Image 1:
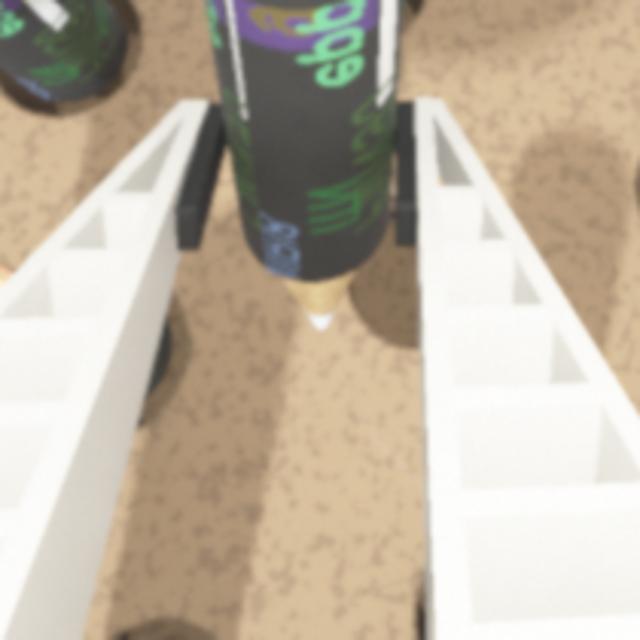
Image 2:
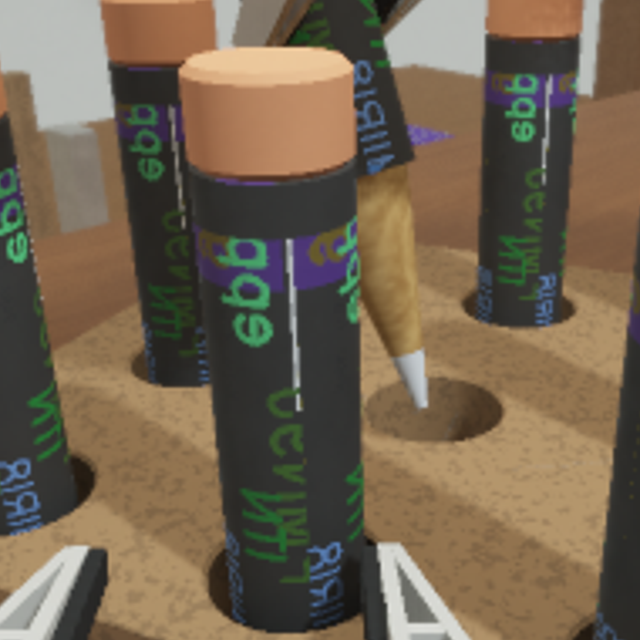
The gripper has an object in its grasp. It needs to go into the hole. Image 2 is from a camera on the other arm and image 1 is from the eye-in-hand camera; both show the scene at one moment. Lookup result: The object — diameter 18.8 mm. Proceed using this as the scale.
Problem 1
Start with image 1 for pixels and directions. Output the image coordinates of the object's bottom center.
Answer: (321,322)
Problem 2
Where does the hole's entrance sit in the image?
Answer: (422,266)
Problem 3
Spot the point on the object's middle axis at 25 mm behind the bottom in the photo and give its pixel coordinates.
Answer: (318,253)
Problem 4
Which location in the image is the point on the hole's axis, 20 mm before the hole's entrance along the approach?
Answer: (426,258)
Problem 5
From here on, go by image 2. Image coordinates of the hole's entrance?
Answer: (433,405)
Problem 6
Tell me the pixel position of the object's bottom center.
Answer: (421,406)
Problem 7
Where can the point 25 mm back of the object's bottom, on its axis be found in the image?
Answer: (379,256)
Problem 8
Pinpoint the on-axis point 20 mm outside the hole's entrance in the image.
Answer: (435,303)
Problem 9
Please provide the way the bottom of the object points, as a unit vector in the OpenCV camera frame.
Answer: [0.27, 0.94, 0.23]
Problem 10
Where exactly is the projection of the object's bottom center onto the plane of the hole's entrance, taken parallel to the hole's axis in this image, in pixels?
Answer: (421,457)
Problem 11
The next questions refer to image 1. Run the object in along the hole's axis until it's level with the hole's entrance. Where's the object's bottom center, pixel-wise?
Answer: (324,323)
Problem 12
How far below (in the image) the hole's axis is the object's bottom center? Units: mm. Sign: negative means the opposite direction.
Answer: 9
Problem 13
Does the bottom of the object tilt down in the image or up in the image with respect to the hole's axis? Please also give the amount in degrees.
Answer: 20° down
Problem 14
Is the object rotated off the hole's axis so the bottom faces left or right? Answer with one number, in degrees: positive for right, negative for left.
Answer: 0
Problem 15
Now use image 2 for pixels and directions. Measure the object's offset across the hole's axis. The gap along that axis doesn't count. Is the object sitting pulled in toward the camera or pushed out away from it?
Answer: Pulled in toward the camera, 18 mm.
